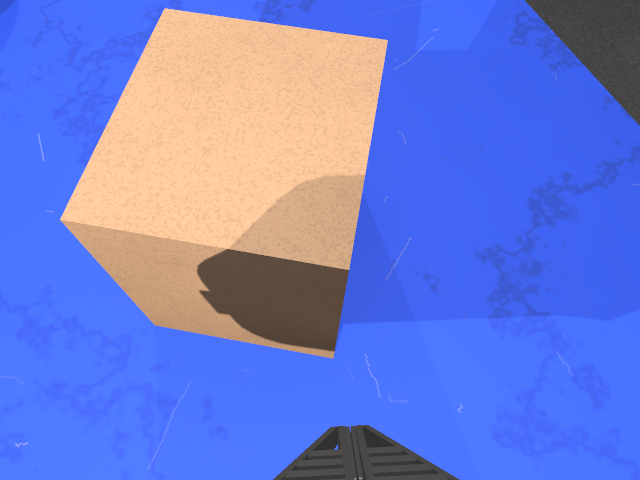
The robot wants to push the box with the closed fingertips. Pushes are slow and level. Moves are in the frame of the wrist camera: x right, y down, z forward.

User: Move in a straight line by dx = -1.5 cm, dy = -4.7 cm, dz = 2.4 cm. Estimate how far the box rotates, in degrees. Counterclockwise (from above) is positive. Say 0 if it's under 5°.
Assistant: 10

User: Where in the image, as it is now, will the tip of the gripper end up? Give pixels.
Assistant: [292, 233]

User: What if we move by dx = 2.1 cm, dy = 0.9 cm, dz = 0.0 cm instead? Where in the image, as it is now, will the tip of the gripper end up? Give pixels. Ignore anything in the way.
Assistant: [439, 474]

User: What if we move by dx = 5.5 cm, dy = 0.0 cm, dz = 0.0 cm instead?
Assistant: [584, 434]
